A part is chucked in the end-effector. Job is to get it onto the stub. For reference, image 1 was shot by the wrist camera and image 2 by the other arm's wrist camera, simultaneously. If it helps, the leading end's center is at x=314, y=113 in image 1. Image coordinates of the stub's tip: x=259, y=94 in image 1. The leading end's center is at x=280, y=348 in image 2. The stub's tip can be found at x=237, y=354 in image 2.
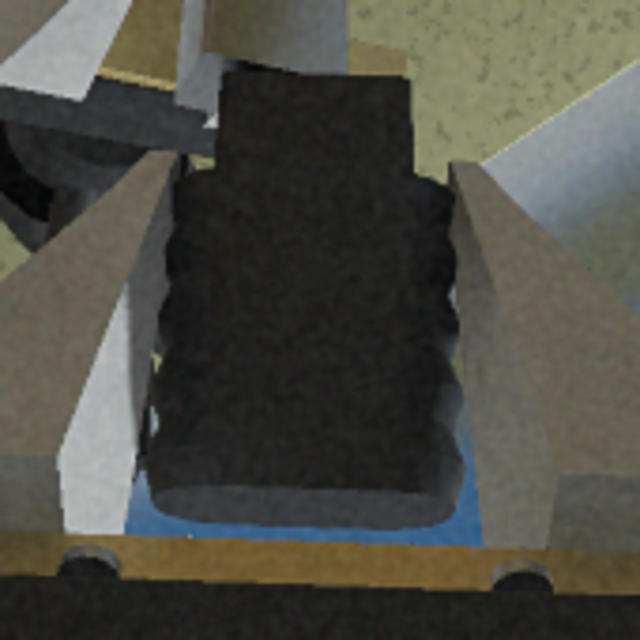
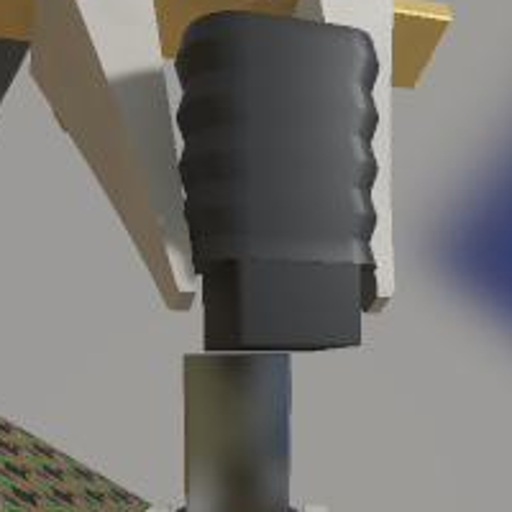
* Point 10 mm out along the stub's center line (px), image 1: x=255, y=154
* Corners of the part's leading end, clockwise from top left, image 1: x=219, y=69, x=413, y=75, x=400, y=153, x=226, y=147
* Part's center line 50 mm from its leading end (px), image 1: x=305, y=437
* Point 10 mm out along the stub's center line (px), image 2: x=237, y=305
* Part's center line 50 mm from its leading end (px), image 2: x=278, y=92
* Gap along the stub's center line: 1 mm
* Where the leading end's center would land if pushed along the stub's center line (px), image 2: x=280, y=354
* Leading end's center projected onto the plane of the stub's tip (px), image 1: x=315, y=107
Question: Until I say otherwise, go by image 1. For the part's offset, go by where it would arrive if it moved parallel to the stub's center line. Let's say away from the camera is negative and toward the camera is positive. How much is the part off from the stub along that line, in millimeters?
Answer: -3 mm
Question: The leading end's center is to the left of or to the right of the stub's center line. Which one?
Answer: Right
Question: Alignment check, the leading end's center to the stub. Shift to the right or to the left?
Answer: Left
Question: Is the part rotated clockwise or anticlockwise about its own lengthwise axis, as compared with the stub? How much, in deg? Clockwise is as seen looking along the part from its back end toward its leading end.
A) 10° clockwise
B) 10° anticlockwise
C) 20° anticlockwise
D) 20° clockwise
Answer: C
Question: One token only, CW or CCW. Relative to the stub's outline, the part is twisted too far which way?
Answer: CCW
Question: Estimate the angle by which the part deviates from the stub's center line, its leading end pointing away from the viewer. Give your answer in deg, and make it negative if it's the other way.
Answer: 4
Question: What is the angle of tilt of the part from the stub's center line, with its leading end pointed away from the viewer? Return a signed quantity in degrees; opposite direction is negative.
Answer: 4
